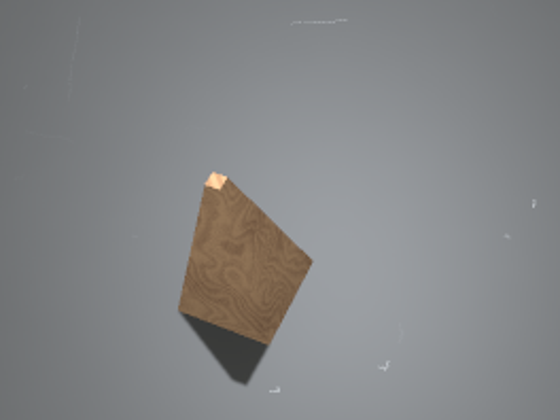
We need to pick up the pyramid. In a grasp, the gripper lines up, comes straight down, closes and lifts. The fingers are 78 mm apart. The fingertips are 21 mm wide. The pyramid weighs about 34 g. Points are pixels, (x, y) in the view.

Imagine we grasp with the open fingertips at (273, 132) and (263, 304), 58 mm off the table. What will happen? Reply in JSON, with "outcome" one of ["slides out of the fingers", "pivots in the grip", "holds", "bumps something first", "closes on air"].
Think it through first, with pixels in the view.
Way in: clear.
The fingers overlap it by 12 mm from their tips.
They meet a corner or a slope.
That's too steep for friction to hold.
Answer: {"outcome": "slides out of the fingers"}
